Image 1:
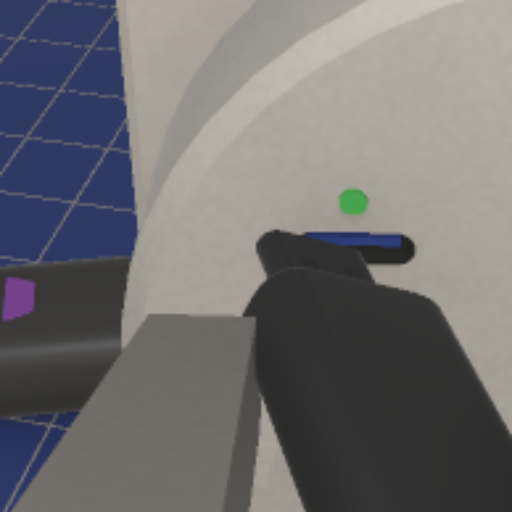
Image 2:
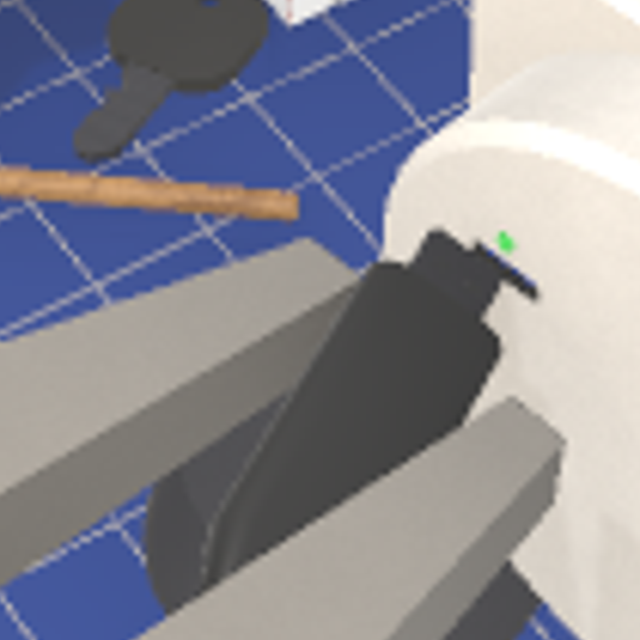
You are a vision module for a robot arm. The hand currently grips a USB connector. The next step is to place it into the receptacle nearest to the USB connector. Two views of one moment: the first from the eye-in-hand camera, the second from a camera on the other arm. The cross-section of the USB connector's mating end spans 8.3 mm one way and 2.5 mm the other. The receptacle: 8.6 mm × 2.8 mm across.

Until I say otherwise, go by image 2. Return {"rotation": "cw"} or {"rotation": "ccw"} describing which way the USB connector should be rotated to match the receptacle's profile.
{"rotation": "ccw"}
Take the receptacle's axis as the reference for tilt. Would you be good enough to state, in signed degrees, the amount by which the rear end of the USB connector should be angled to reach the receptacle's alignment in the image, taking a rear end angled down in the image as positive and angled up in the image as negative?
-17°
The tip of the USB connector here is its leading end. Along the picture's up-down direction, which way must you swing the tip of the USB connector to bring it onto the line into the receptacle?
Downward
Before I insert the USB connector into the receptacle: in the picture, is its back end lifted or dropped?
Dropped
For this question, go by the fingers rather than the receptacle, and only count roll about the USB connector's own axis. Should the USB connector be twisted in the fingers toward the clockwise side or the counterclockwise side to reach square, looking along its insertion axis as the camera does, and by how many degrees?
the counterclockwise side, 29 degrees
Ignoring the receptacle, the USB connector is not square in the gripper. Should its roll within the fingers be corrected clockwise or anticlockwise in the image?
Anticlockwise
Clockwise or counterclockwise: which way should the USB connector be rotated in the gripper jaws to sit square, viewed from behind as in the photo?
Counterclockwise
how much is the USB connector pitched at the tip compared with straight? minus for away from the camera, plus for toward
-10°
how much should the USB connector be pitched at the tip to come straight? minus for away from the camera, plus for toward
+10°
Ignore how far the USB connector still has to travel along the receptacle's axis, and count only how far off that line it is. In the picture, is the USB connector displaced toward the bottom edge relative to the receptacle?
No
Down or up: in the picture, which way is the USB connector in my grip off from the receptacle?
up
